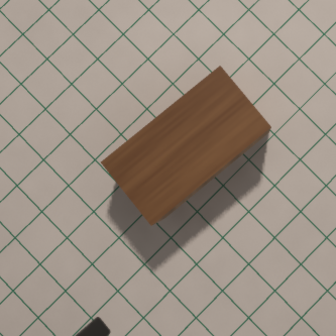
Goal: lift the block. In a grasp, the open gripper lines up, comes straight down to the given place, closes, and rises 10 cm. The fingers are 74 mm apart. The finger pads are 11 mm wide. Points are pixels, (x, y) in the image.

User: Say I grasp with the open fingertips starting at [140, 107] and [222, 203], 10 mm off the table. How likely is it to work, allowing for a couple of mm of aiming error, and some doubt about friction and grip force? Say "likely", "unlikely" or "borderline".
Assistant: likely
